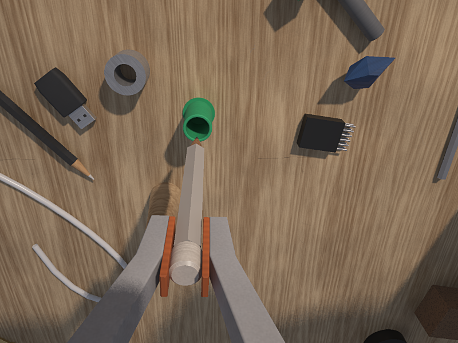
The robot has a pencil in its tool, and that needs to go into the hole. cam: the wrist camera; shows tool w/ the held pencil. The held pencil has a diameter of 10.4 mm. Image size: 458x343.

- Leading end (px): x=196, y=137
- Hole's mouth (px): x=197, y=128
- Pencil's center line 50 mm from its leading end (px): x=193, y=179
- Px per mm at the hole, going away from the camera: 1.6
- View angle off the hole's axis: 21 degrees
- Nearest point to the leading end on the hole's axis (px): x=197, y=132
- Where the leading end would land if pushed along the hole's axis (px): x=197, y=134
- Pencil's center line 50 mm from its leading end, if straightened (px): x=193, y=179
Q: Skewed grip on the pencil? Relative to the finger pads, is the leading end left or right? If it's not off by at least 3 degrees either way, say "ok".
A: ok
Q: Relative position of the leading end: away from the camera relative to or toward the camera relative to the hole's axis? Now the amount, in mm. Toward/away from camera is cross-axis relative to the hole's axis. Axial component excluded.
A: Away, 4 mm
